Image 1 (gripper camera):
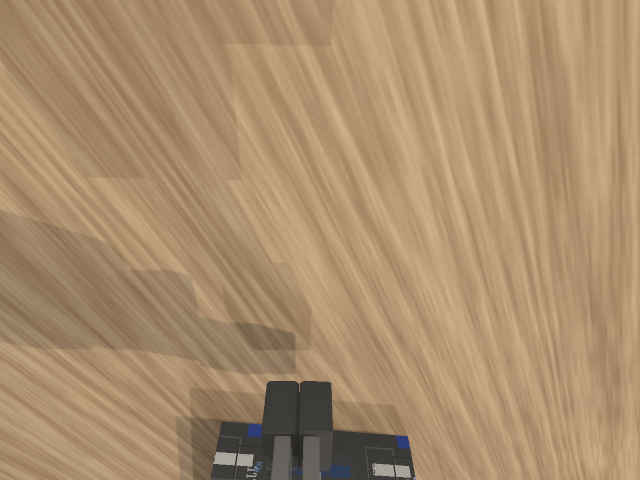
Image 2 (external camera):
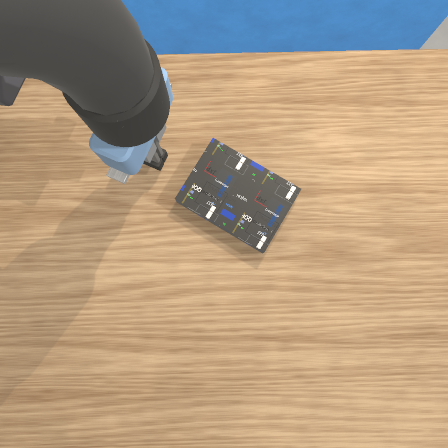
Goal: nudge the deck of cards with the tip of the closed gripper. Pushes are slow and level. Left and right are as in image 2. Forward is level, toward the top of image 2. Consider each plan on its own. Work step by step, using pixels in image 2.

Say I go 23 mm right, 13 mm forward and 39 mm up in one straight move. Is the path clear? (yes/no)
Path of the gripper's tip: (155, 159) to (175, 131)
Height above the table: 14 mm to 53 mm
Nothing is in the way.
Answer: yes

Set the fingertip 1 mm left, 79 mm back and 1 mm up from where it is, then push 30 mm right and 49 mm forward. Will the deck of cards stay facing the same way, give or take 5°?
Center of mass: (237, 195)
Path: (152, 240) to (185, 188)
Looking along the push, its line passes 46 mm left of the center of mass.
Pushing on the left turns it clockwise.
Answer: No

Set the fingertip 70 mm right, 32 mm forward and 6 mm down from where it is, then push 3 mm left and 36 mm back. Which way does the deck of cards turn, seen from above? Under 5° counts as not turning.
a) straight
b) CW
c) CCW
Center of mass: (237, 195)
Path: (228, 129) to (224, 165)
Looking along the push, its line passes 15 mm right of the center of mass.
Pushing on the right turns it counterclockwise.
Answer: c

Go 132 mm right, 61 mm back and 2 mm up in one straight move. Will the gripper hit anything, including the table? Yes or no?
Path of the gripper's tip: (155, 159) to (294, 222)
Height above the table: 14 mm to 16 mm
After 27 mm, a finger hits the deck of cards at (186, 180).
Answer: Yes

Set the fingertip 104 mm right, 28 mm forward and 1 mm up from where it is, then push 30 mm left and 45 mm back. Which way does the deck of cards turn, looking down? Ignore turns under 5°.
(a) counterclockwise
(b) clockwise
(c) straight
Center of mass: (237, 195)
Path: (263, 131) to (232, 176)
Looking along the push, its line passes 14 mm right of the center of mass.
Pushing on the right turns it counterclockwise.
Answer: a

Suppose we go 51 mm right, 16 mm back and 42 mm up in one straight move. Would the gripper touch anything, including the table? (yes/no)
Path of the gripper's tip: (155, 159) to (207, 163)
Height above the table: 14 mm to 56 mm
Nothing is in the way.
Answer: no

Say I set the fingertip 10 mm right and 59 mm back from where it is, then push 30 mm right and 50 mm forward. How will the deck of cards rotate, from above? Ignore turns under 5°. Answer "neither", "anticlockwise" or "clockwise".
Center of mass: (237, 195)
Path: (165, 219) to (197, 167)
Looking along the push, its line passes 47 mm left of the center of mass.
Pushing on the left turns it clockwise.
Answer: clockwise

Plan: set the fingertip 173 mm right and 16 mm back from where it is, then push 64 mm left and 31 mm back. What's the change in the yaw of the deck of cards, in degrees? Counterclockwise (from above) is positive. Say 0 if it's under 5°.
Center of mass: (237, 195)
Path: (336, 176) to (269, 207)
Looking along the push, its line passes 24 mm left of the center of mass.
Pushing on the left turns it clockwise.
Answer: -18
